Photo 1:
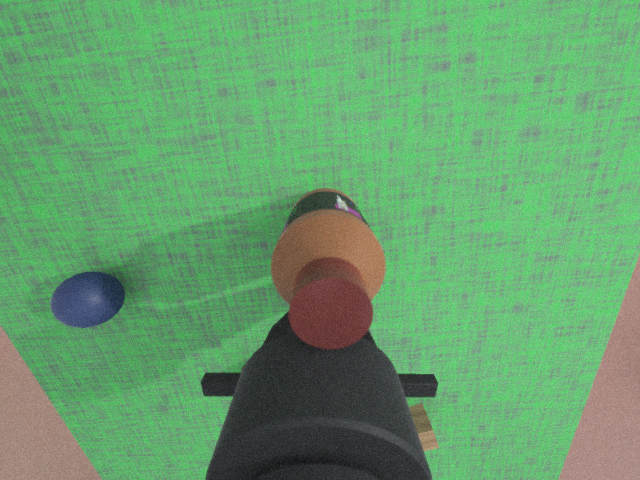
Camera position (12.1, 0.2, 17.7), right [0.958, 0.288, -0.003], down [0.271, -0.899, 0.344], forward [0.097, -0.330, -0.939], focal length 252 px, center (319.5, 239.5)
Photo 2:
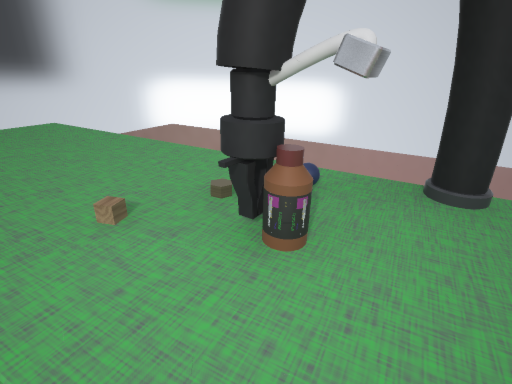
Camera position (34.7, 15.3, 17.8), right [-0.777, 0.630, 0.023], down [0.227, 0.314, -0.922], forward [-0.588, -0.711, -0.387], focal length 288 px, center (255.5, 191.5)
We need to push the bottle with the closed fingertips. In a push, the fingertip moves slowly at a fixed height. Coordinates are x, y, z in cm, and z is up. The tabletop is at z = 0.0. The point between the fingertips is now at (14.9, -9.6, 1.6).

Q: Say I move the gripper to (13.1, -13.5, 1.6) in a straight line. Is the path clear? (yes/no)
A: yes
